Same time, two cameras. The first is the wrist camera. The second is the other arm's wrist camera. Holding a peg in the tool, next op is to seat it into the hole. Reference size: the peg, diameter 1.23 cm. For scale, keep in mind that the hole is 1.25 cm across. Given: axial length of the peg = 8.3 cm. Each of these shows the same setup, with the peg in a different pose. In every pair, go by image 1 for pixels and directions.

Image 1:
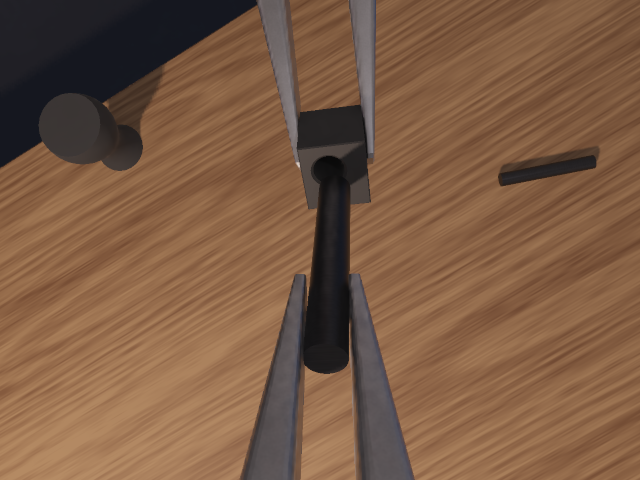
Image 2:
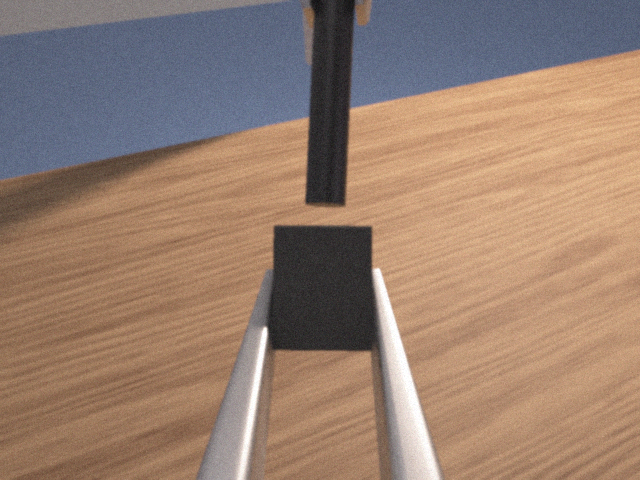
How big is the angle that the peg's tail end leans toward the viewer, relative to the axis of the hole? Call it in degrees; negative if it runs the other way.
0.8
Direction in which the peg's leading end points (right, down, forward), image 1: [0.04, -0.62, 0.78]

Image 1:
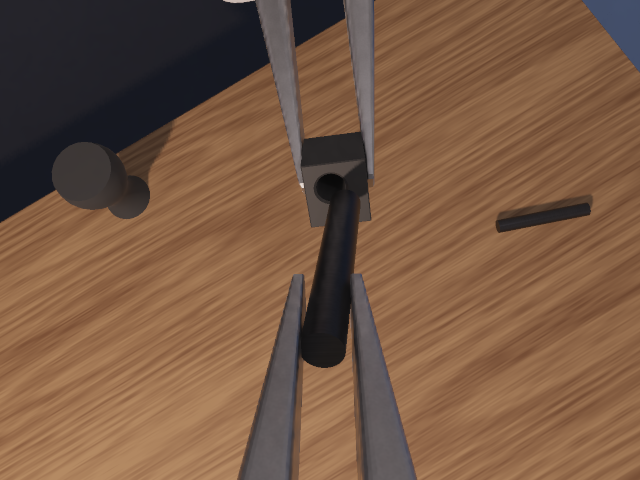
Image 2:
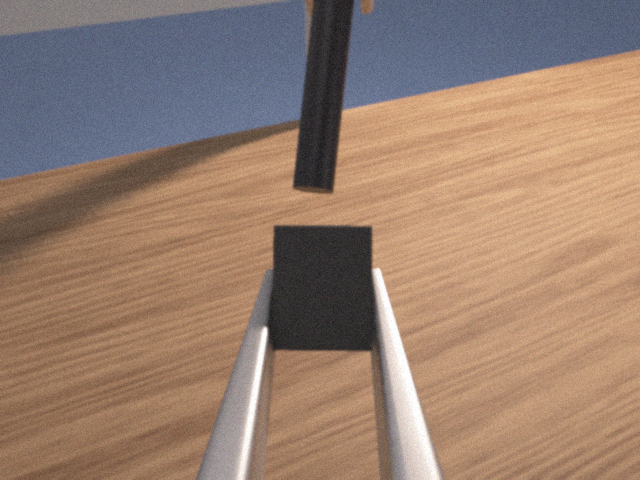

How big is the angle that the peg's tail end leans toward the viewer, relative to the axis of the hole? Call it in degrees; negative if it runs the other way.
-0.4
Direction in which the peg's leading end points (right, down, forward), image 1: [0.10, -0.53, 0.85]

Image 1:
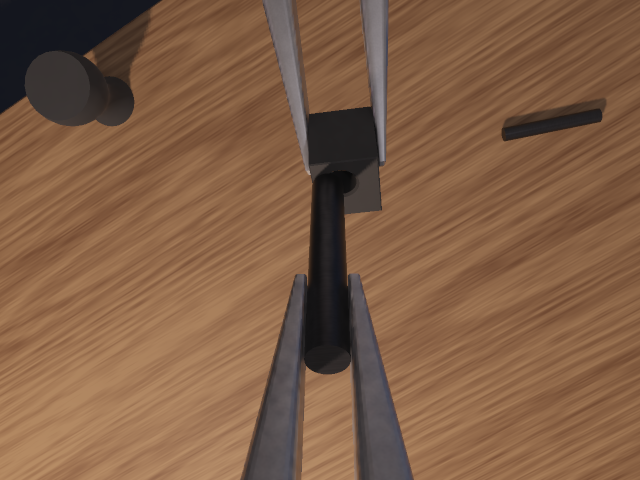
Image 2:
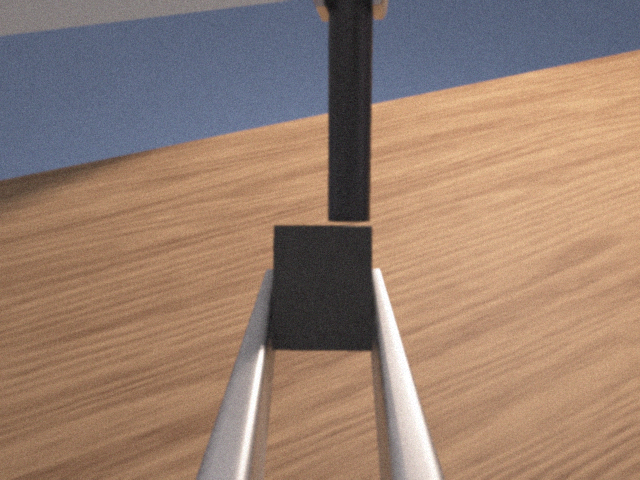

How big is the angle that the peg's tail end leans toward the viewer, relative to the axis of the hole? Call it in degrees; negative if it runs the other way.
9.7
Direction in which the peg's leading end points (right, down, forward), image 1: [0.00, -0.63, 0.77]

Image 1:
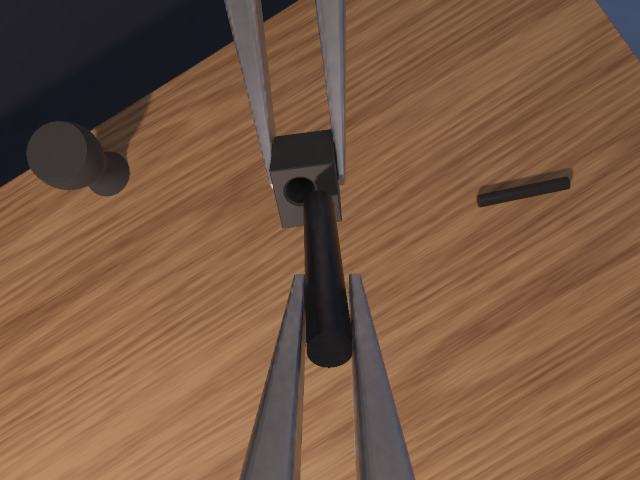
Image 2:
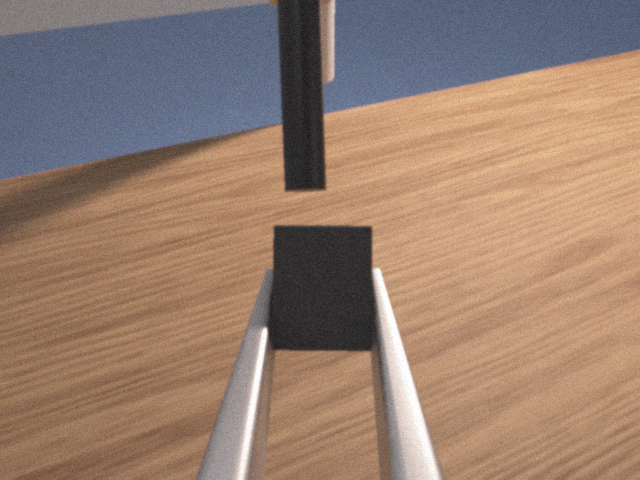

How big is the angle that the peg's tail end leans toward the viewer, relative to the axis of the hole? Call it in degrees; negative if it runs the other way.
5.0
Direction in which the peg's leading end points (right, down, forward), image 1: [-0.05, -0.52, 0.85]

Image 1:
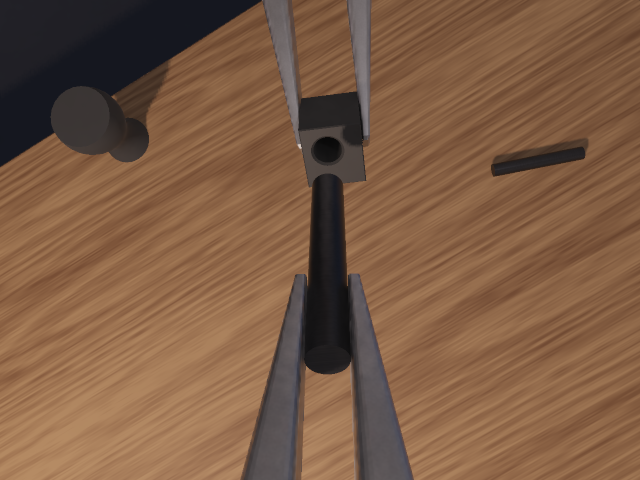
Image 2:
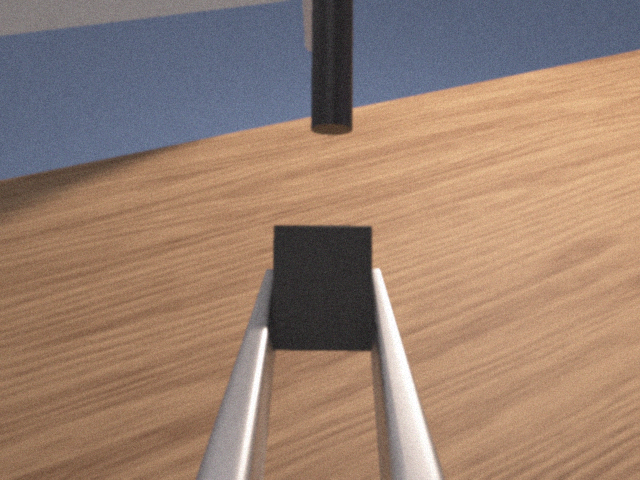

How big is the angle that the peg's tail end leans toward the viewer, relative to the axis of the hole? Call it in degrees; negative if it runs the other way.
0.0
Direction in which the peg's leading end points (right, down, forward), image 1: [0.00, -0.63, 0.77]
